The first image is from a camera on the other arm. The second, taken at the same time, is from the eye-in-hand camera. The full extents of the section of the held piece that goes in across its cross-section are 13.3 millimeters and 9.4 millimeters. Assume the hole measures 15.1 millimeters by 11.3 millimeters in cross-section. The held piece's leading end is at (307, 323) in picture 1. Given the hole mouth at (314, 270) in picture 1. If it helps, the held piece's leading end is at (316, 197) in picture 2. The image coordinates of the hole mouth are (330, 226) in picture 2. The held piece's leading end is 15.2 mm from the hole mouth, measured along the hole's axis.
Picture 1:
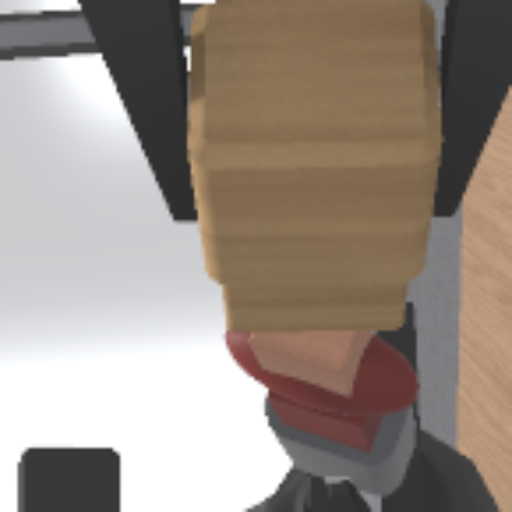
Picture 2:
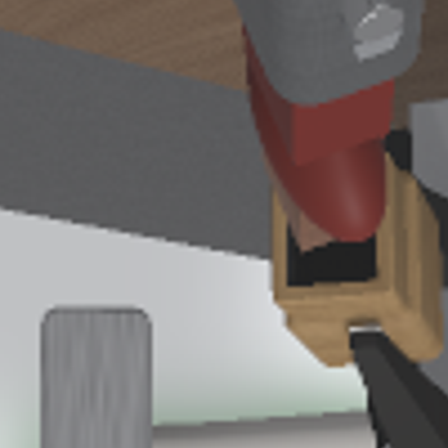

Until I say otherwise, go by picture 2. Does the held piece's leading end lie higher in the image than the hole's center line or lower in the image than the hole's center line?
Lower
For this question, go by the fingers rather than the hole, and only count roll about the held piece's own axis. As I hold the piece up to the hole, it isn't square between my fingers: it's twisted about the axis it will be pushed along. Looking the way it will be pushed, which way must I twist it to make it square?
Clockwise
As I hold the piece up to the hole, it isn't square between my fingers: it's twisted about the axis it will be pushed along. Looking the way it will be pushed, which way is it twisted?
Counterclockwise
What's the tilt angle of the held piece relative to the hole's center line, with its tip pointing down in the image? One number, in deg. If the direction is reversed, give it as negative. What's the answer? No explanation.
6
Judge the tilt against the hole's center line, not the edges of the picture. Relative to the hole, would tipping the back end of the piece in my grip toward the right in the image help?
No
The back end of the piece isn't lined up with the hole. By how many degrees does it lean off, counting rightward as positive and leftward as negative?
+13°
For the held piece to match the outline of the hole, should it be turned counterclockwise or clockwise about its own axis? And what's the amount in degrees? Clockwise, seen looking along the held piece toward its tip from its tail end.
Clockwise, 21 deg
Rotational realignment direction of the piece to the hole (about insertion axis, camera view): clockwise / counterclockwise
clockwise
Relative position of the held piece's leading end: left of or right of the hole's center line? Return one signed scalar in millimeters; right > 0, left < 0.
1.5
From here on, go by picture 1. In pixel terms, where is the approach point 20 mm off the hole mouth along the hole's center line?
(314, 351)
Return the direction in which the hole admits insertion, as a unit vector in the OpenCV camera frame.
[-0.04, -0.37, -0.93]
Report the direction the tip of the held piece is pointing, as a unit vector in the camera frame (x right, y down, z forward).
[-0.14, -0.15, -0.98]
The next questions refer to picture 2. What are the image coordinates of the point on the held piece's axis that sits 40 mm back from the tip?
(316, 37)
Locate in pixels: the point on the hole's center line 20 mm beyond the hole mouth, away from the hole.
(296, 179)
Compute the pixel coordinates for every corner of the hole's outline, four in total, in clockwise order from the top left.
(290, 177), (370, 170), (373, 276), (291, 282)
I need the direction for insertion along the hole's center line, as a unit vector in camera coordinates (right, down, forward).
[0.26, 0.25, 0.93]
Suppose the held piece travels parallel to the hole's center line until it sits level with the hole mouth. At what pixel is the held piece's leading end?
(341, 231)
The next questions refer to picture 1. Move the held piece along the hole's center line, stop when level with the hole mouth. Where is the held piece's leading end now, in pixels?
(306, 259)
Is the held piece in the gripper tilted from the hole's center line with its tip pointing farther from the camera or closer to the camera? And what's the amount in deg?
Closer, 13 deg
